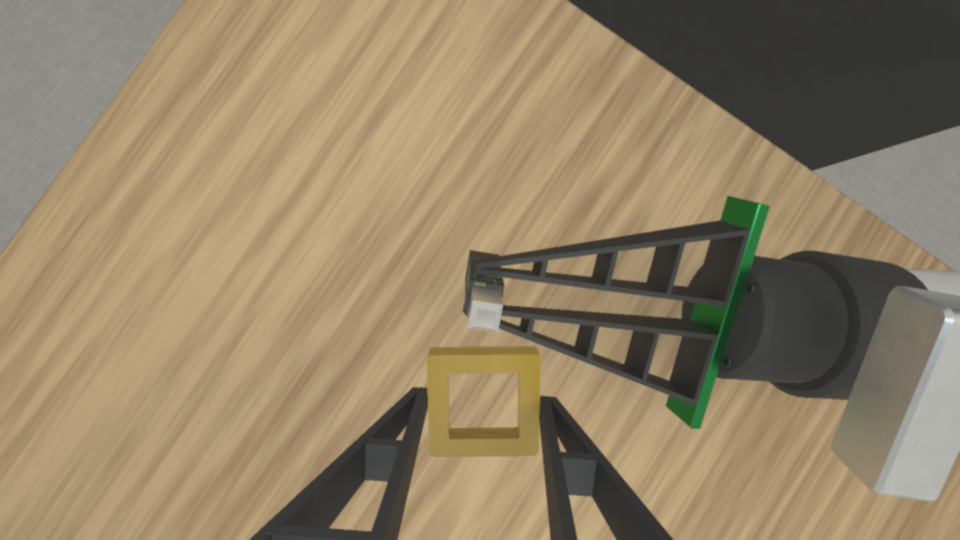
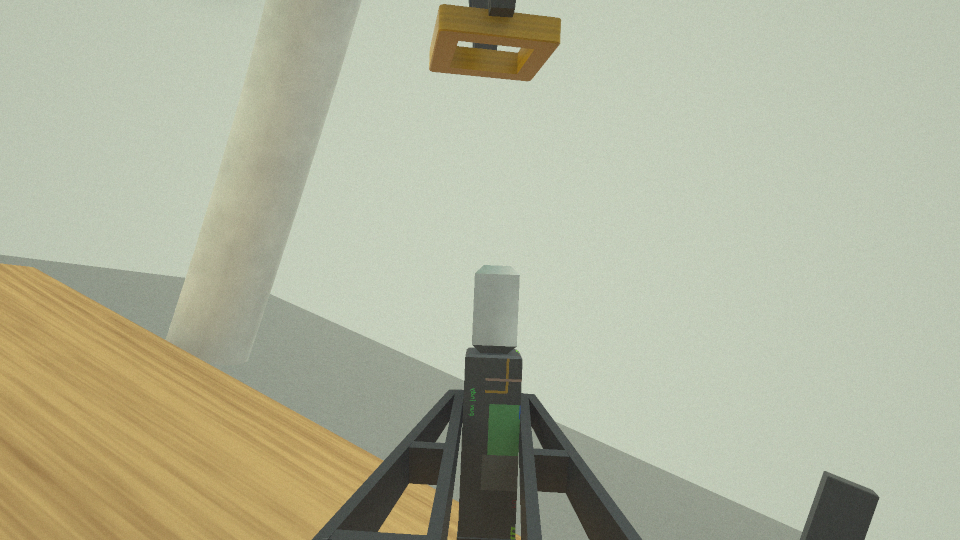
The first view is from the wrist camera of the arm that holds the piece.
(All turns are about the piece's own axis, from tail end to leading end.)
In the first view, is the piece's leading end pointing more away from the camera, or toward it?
Away

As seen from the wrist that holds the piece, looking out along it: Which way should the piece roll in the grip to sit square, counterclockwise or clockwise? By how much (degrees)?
Clockwise, 4°

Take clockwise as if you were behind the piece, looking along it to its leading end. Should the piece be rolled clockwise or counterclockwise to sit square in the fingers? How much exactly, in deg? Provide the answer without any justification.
Clockwise, 4°

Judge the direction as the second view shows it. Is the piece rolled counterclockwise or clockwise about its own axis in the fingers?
Clockwise
